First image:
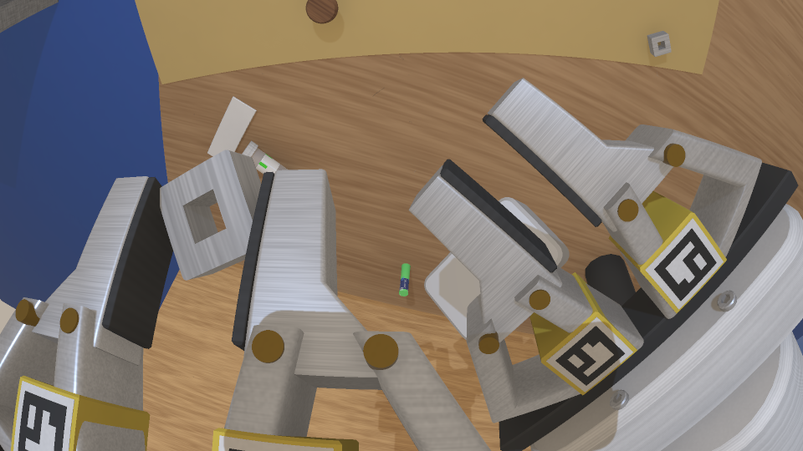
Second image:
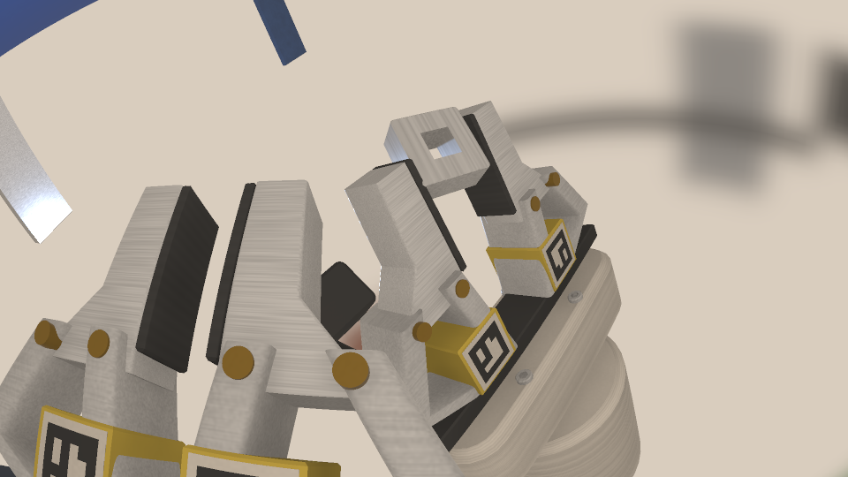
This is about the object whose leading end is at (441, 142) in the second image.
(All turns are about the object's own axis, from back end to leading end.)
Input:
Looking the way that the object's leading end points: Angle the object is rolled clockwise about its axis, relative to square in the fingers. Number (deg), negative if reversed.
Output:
-22
